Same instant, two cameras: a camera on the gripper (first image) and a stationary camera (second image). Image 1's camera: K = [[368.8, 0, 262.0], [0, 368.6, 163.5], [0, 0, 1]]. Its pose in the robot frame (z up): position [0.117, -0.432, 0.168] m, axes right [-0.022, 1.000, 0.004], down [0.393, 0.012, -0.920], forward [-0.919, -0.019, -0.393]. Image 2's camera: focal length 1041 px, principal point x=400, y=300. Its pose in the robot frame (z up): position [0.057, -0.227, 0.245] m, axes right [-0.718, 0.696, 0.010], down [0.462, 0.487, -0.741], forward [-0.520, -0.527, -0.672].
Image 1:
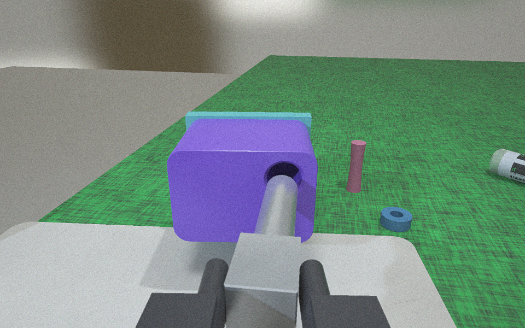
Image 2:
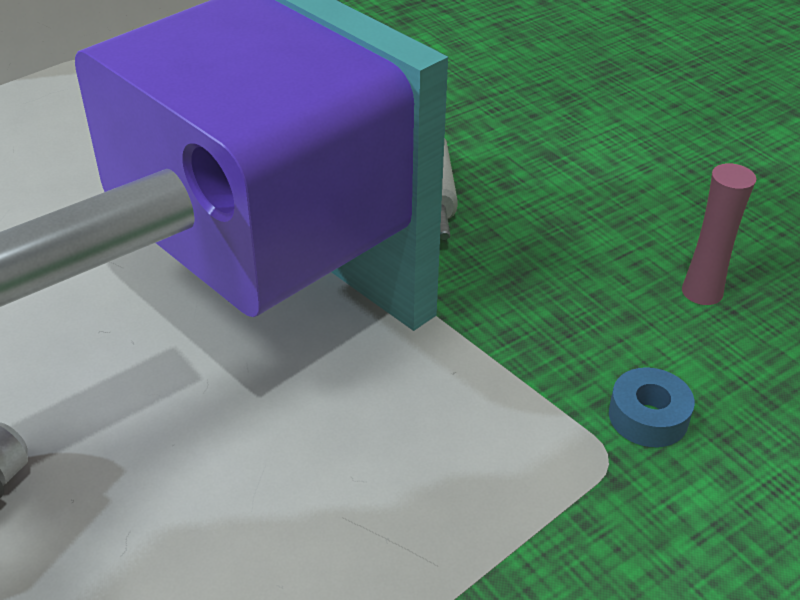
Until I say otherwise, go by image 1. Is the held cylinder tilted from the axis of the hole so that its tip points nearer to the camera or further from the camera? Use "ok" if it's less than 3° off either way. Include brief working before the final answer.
If it were straight, the held cylinder would be seen about 27° from end-on
It's seen about 26° from end-on
Its back end leans 27 - 26 = 1° nearer to the camera, so its tip points further from the camera
Final answer: ok

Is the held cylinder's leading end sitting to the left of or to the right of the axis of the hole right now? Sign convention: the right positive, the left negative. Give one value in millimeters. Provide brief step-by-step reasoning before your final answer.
Tip at x=281, y=189, hole at x=284, y=179
Gap along the axis ≈ 8.8 mm
Pushed straight in, it lands at x=281, y=182
Its miss has a component of 3.0 px to the left
Scale that way ≈ 1.83 px/mm
Offset = 3.0 / 1.83 = 1.6 mm
Final answer: -1.6

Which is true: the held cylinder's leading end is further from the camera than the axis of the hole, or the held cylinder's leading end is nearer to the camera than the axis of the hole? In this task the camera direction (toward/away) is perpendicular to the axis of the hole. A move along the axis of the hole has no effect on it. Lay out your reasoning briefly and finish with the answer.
Image 1: tip at x=281, y=189, hole at x=284, y=179
Image 2: tip at x=178, y=198, hole at x=207, y=183
Let g be the gap along the axis, d the offset away from image 1's camera, and s the offset to the right in image 1
s ≈ -1.6 mm
In image 1 it looks 5.0 mm out along the axis: 0.43 g + 0.9 d + 0.01 s = 5.0
In image 2 it looks 8.9 mm out along the axis: 0.9 g + 0.25 d - 0.35 s = 8.9
Solving: g = 8.9 mm, d = 1.3 mm
Final answer: further

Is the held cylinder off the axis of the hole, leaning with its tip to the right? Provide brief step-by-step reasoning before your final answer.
Tip at x=281, y=189
50 mm back along its center line: x=272, y=244
If it were straight, that would be at x=285, y=246
The difference has a component of 12.4 px to the left
At about 2.49 px/mm, that's 12.4 / 2.49 = 5.0 mm
Its back end leans asin(5.0 / 50) = 6° that way, so its tip points to the right
Final answer: yes

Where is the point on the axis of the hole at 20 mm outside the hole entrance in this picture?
x=285, y=197

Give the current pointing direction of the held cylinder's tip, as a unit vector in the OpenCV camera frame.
[0.12, -0.37, 0.92]

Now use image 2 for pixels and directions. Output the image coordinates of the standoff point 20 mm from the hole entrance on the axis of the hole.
x=144, y=214

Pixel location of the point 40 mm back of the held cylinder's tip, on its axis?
x=34, y=255

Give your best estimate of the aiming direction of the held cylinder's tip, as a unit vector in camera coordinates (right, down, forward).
[0.78, -0.40, 0.48]

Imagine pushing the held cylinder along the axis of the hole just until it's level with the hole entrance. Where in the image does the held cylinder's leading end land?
x=205, y=185
